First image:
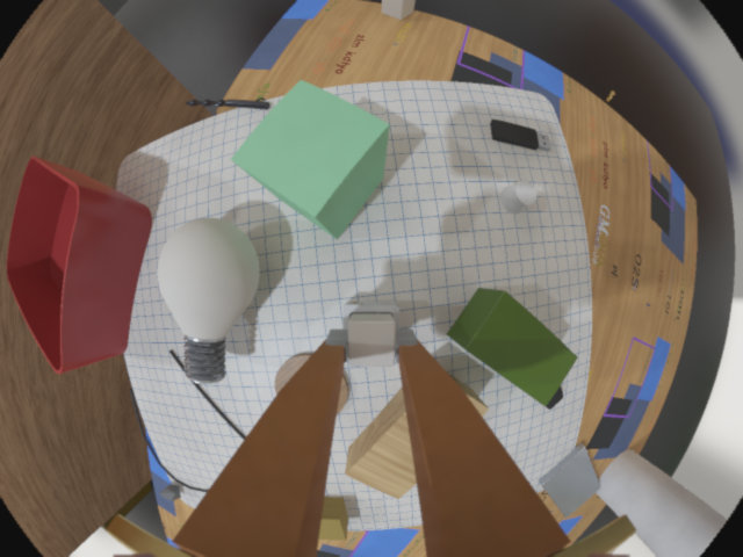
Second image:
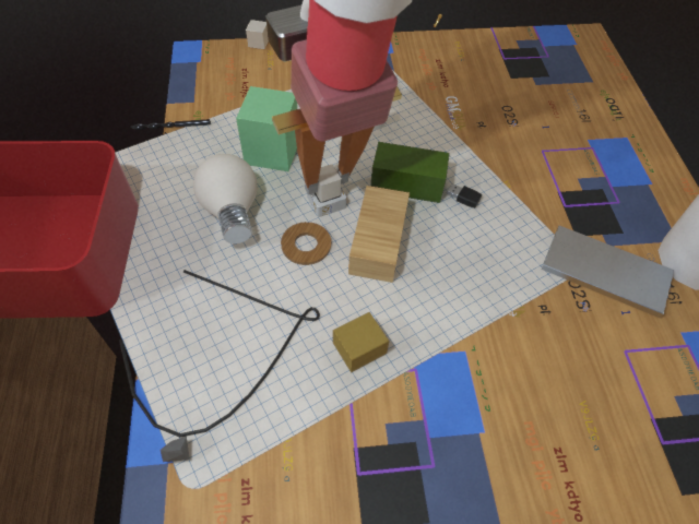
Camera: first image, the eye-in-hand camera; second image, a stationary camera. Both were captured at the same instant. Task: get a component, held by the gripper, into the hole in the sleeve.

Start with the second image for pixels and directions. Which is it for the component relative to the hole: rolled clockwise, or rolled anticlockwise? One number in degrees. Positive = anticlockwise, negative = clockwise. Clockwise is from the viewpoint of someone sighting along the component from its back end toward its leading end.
0

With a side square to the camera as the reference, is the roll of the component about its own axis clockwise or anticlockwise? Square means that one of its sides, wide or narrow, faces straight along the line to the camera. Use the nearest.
anticlockwise
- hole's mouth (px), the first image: (371, 333)
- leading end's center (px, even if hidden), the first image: (371, 333)
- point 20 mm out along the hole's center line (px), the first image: (370, 342)
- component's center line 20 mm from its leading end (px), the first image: (371, 342)
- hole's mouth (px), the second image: (326, 191)
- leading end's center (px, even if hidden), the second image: (326, 191)
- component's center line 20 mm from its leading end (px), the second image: (326, 177)
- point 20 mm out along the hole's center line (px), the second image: (326, 177)
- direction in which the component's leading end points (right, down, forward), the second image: [-0.02, 0.56, 0.83]
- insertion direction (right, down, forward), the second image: [-0.02, 0.56, 0.83]
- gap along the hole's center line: 0.1 mm
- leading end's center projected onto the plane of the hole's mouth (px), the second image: (326, 191)
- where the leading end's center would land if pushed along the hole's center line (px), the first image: (371, 333)

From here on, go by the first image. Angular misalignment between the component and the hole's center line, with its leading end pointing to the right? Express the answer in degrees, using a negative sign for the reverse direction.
0

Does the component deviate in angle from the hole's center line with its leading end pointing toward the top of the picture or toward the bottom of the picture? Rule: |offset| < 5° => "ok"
ok

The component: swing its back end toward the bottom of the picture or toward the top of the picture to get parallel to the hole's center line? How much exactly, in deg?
0°
